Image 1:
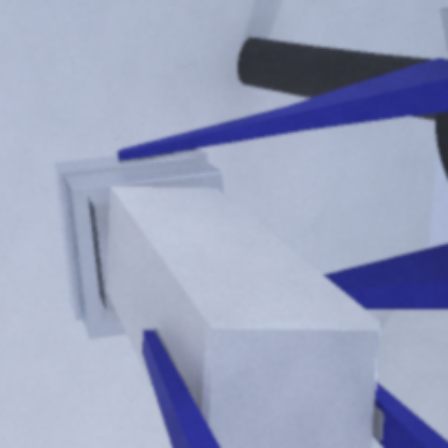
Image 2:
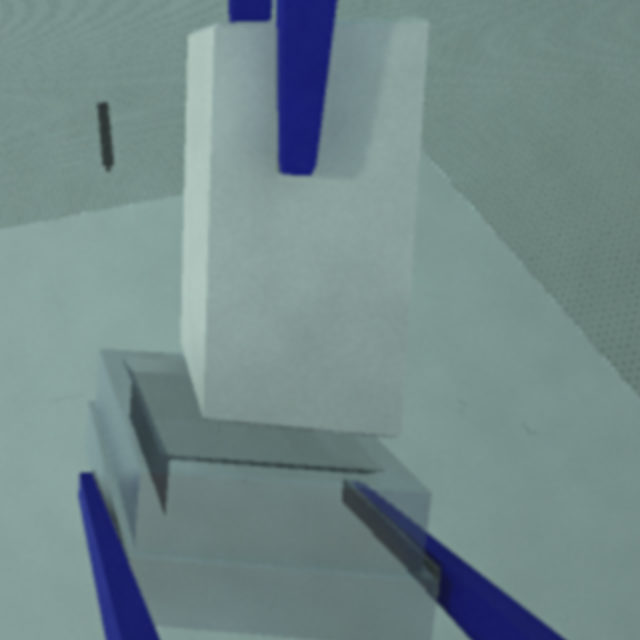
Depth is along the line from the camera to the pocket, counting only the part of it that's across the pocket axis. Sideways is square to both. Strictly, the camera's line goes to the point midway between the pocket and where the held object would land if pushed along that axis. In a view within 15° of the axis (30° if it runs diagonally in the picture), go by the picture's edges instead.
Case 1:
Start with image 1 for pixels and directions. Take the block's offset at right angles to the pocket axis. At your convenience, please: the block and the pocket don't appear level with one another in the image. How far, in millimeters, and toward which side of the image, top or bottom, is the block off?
Toward the top, 6.8 mm
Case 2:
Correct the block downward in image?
Yes
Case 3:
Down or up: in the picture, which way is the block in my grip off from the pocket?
up
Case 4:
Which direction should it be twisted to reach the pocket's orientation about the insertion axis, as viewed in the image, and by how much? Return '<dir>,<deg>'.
counterclockwise,8.2
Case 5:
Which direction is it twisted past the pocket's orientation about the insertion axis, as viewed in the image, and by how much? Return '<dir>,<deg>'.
clockwise,8.2
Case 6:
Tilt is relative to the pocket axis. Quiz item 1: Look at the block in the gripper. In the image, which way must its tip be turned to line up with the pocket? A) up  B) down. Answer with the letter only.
B
